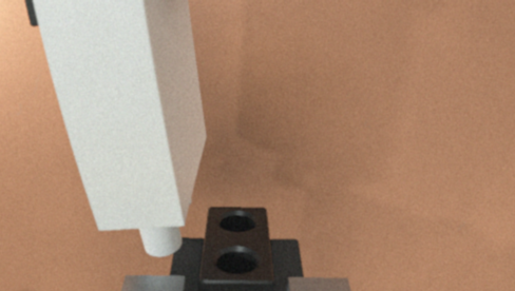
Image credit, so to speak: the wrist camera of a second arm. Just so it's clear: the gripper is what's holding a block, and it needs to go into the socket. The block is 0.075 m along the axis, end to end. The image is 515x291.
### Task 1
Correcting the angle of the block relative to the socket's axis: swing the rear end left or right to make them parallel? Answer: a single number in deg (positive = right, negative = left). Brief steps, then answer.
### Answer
Tip at (169,224)
50 mm back along its center line: (128,20)
If it were straight, that would be at (158,14)
The difference has a component of 27.9 px left
At about 5.0 px/mm, that's 27.9 / 5.0 = 5.6 mm
Its rear end leans asin(5.6 / 50) = 6° that way, so its tip points right
Final answer: 6

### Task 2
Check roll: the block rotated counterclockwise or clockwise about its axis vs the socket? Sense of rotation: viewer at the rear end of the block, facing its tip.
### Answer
clockwise

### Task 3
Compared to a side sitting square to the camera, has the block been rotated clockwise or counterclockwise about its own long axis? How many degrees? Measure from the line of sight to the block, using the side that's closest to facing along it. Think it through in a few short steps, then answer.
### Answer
Across its tip, its midline runs from (153,225) to (186,223)
Square to the camera, that would run from (153,228) to (186,220)
So it's rolled about 17° clockwise
Final answer: clockwise, 17°

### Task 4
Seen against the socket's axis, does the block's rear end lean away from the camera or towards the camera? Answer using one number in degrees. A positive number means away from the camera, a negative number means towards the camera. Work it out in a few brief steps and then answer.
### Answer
If it were straight, the block would be seen about 59° from end-on
It's seen about 55° from end-on
Its rear end leans 59 - 55 = 4° towards the camera, so its tip points away from the camera
Final answer: -4

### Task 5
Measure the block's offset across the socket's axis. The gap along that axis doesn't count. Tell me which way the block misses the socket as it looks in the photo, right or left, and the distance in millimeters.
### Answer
Left, 16.2 millimeters

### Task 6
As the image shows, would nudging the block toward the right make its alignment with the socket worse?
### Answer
No

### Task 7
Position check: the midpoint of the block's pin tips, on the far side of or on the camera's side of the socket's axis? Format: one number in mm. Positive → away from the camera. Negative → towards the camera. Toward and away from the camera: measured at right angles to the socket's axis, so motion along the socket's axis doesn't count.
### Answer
5.5

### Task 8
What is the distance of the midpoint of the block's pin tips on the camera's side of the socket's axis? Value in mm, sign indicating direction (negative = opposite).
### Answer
-5.5
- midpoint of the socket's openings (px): (237,239)
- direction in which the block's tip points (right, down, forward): [0.08, 0.76, 0.65]
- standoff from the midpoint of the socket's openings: 1.6 mm
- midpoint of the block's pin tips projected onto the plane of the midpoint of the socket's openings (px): (170,229)
